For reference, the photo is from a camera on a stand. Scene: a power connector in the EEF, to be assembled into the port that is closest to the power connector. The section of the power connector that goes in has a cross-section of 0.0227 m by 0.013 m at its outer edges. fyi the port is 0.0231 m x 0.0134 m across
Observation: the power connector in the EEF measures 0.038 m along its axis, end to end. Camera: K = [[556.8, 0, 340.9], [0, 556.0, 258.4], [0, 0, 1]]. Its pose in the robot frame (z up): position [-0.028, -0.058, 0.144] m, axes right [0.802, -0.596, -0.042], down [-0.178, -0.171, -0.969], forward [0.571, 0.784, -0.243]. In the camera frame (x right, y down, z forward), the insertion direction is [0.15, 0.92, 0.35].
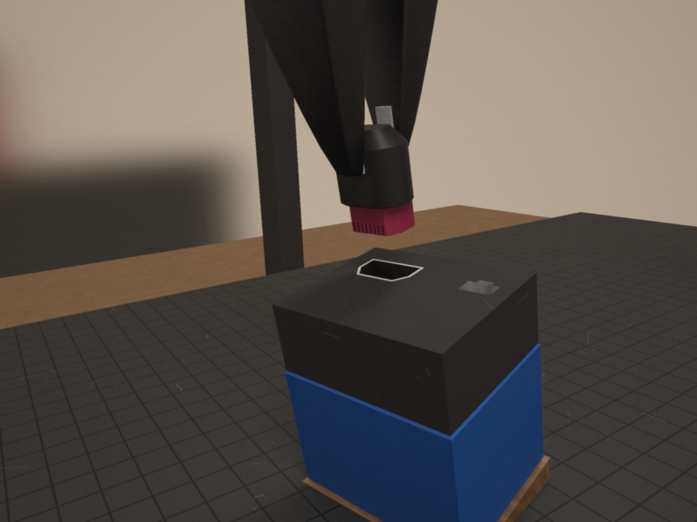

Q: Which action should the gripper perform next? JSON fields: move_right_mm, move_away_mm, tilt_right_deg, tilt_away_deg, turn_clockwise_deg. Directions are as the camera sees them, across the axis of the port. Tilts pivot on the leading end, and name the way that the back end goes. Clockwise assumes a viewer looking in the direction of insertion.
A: {"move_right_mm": 0.1, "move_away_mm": 0.0, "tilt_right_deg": 0, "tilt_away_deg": 0, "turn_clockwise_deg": 0}
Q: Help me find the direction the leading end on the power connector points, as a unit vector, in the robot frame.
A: [0.16, 0.03, -0.99]
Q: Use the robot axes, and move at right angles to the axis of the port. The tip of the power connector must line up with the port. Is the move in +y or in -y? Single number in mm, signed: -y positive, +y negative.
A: 0
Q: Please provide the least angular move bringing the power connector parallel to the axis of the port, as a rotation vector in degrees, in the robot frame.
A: [0, 0, 0]
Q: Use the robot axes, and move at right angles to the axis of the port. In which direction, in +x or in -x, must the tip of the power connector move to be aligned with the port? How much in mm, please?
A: 0 mm
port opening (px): (386, 270)
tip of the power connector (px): (380, 228)
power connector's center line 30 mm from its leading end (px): (369, 149)
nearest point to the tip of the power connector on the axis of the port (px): (380, 228)
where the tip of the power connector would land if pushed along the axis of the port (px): (385, 270)
